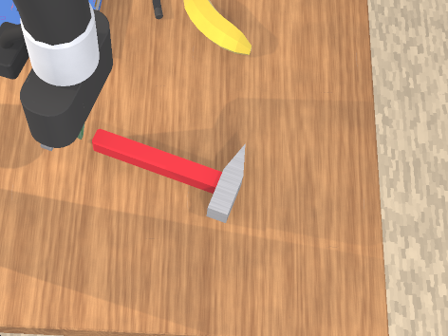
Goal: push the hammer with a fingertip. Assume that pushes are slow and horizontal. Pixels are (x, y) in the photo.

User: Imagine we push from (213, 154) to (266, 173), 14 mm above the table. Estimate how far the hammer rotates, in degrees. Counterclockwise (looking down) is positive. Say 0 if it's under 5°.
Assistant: -40
